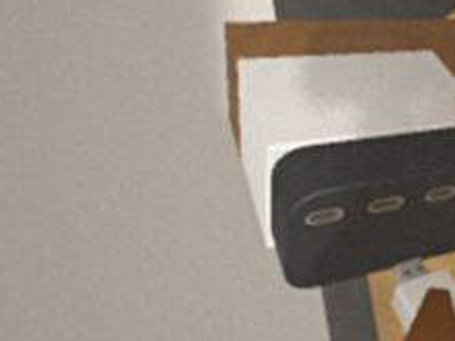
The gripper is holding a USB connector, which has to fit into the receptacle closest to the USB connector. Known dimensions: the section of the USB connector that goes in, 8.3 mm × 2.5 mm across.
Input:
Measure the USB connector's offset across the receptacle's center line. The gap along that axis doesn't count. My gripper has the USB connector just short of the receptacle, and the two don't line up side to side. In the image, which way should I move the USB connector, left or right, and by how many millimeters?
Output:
Right, 2.3 mm
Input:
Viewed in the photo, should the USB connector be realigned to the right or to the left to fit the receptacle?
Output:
Right
